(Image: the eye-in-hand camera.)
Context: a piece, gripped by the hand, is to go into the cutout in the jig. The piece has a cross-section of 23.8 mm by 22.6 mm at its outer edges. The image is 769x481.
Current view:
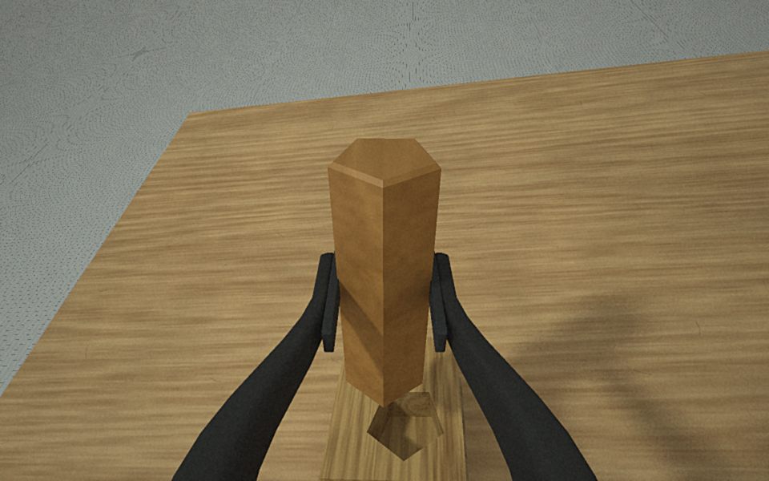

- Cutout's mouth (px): (405, 420)
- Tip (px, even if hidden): (384, 373)
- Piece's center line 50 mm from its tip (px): (384, 250)
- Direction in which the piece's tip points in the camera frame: [0.00, 0.81, 0.59]
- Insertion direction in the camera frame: [0.12, 0.80, 0.58]
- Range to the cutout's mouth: 16.3 cm
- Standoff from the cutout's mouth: 27.1 mm
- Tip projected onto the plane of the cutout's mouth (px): (394, 420)
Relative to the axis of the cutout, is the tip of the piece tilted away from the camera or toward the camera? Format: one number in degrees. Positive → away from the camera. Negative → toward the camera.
1
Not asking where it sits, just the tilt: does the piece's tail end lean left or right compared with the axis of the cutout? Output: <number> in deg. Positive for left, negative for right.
-7
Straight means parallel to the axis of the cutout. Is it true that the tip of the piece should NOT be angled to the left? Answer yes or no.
yes
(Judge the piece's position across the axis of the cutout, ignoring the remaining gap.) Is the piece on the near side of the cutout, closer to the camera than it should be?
No
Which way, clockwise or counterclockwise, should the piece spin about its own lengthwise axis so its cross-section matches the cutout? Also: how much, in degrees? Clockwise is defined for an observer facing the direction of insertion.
Clockwise, 3°
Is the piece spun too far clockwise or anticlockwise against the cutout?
anticlockwise
